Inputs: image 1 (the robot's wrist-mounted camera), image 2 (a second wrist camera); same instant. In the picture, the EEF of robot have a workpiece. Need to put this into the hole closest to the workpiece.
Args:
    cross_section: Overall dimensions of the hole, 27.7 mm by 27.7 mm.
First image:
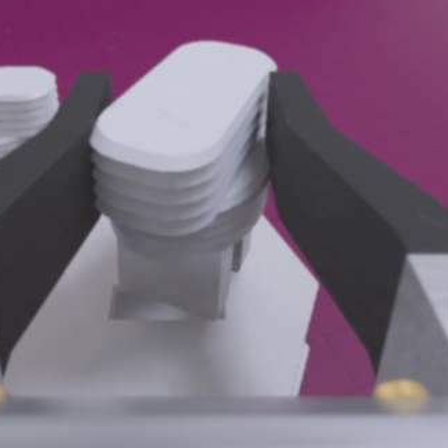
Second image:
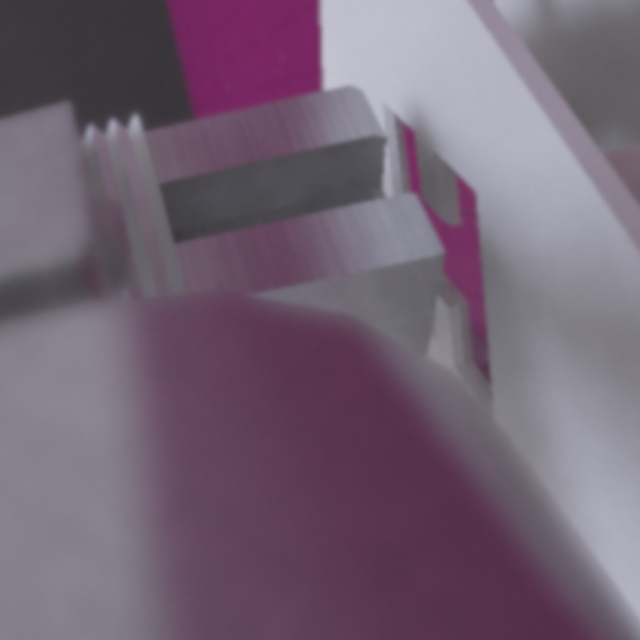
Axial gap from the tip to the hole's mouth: 5.6 mm
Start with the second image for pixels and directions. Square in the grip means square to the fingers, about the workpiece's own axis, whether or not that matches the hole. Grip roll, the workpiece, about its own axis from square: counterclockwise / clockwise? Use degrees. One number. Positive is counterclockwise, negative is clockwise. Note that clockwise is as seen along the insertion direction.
-23
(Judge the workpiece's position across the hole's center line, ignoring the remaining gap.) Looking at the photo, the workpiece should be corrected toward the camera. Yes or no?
No
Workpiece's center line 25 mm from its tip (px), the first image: x=190, y=194
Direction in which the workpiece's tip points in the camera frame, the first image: [-0.03, 0.89, 0.46]
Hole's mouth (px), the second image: x=435, y=253
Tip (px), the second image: x=393, y=239
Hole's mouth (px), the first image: x=169, y=275
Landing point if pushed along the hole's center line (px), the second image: x=441, y=228
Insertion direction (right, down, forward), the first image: [0.00, 0.89, 0.45]
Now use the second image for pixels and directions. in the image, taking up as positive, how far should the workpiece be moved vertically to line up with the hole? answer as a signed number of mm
-2.7 mm
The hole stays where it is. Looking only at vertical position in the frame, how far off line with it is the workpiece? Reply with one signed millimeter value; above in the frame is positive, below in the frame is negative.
+2.7 mm
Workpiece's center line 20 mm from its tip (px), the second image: x=221, y=276
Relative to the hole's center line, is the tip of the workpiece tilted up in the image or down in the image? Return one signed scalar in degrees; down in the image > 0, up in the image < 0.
1
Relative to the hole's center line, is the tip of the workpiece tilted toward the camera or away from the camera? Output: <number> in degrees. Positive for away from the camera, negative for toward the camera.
2
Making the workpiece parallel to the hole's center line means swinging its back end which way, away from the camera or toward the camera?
Away
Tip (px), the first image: x=187, y=269
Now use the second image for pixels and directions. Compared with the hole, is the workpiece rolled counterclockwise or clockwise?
Clockwise
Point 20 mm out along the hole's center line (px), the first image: x=167, y=218
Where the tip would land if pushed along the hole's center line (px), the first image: x=187, y=284
